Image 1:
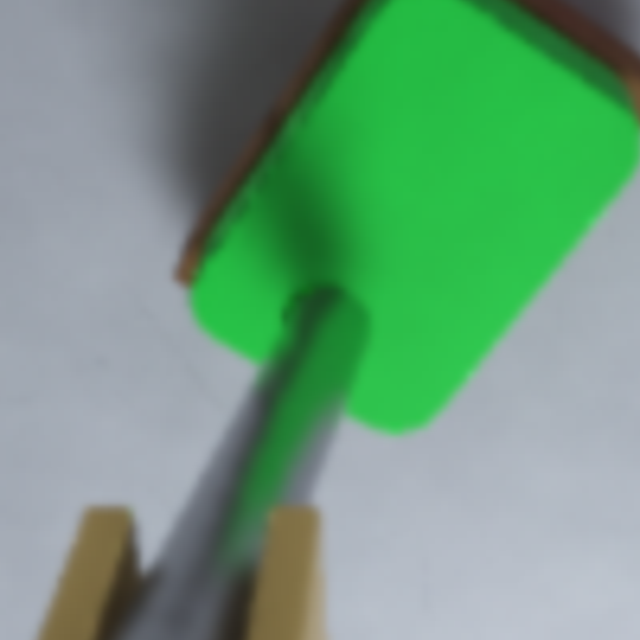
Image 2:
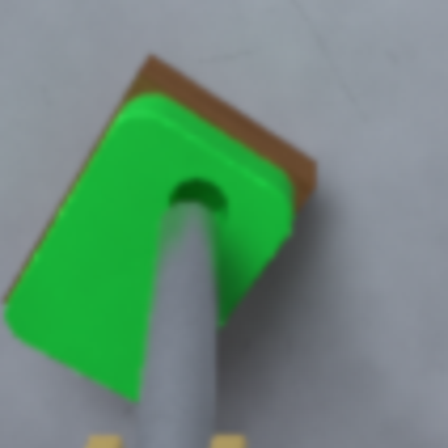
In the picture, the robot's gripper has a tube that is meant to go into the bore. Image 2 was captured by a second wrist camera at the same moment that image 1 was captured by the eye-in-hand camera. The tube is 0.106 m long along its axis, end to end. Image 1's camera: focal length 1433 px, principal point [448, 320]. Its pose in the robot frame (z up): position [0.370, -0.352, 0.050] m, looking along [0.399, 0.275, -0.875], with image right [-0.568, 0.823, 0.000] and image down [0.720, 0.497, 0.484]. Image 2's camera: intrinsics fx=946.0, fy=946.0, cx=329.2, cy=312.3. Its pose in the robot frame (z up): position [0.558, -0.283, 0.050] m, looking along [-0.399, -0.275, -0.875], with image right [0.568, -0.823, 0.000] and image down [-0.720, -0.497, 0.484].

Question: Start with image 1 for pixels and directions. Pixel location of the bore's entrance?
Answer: [324, 321]

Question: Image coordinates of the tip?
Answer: [330, 327]

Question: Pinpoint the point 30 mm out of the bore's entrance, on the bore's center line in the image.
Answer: [308, 425]

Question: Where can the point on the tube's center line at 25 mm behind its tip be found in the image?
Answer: [302, 388]

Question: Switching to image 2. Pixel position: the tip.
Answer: [189, 227]

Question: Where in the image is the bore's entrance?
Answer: [198, 206]

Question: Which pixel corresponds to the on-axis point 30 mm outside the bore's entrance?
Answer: [180, 265]

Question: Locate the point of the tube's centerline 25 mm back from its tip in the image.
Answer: [184, 295]

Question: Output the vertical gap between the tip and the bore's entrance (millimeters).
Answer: 6.2

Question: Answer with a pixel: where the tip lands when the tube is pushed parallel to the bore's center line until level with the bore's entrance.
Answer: [192, 216]

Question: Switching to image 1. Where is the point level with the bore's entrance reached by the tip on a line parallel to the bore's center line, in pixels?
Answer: [333, 308]

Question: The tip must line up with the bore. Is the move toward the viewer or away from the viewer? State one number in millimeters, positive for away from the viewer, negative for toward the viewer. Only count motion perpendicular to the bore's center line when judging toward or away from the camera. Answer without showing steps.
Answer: 2.7

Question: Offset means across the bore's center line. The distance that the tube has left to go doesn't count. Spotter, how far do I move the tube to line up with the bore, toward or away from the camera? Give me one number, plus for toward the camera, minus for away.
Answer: -2.7 mm

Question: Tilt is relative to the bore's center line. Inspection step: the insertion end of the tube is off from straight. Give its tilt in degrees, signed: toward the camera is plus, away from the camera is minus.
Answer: -8.5°

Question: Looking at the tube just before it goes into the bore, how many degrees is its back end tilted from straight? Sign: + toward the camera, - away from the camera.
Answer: +8.5°

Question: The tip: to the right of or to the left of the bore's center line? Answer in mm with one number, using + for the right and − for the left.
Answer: 1.0

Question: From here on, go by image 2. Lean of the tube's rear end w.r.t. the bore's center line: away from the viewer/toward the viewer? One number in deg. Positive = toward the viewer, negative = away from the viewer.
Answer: -7.4

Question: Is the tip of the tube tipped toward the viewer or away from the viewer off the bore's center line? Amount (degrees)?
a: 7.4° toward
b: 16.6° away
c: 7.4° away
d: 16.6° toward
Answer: a

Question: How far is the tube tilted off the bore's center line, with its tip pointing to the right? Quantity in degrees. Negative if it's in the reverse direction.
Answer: -7.4
